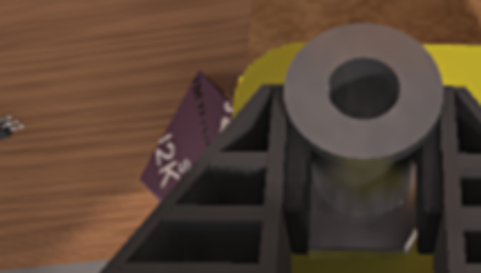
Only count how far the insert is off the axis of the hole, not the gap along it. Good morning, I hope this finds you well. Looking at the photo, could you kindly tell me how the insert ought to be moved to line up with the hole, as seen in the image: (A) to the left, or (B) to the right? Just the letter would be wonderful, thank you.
A

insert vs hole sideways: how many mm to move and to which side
1 mm, left

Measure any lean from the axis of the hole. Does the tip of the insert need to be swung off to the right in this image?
No.

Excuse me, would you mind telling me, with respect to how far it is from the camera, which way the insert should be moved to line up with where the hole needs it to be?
Farther from the camera

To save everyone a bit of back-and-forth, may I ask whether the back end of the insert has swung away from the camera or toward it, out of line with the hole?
Toward

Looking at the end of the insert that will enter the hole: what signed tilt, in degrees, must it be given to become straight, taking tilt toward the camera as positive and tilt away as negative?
3.5°
